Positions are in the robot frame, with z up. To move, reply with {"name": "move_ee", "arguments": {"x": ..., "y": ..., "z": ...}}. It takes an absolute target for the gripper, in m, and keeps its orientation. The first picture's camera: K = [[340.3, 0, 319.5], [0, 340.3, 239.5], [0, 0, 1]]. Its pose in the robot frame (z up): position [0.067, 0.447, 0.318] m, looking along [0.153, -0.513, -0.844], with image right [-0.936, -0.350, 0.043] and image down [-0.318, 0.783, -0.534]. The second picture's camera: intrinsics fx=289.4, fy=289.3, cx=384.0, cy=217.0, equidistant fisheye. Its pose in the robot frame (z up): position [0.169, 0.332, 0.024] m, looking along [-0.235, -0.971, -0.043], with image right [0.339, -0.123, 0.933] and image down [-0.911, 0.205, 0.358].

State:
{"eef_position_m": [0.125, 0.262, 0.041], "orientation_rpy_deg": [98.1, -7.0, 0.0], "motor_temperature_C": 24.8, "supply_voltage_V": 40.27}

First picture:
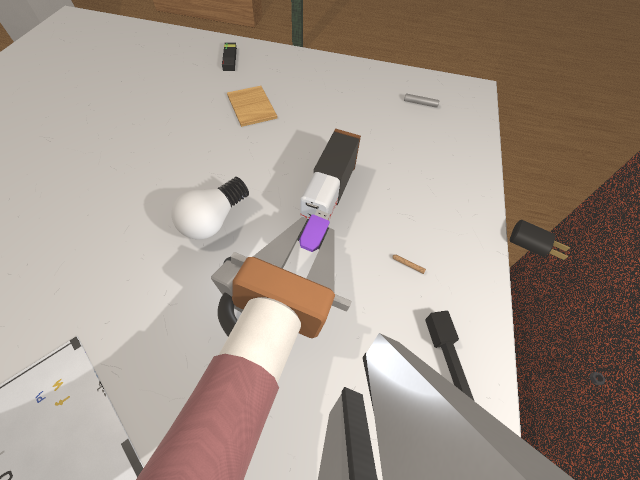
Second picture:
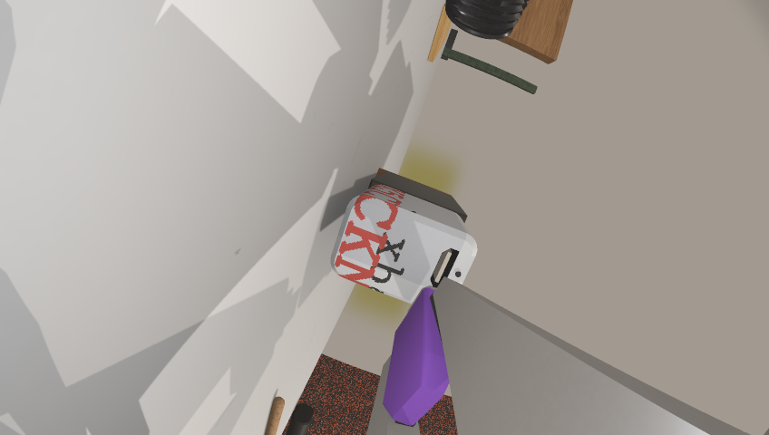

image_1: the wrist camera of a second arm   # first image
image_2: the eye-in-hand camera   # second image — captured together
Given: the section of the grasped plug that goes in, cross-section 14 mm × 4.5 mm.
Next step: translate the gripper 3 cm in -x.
{"name": "move_ee", "arguments": {"x": 0.095, "y": 0.262, "z": 0.041}}

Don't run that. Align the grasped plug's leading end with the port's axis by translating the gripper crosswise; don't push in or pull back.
{"name": "move_ee", "arguments": {"x": 0.138, "y": 0.262, "z": 0.043}}
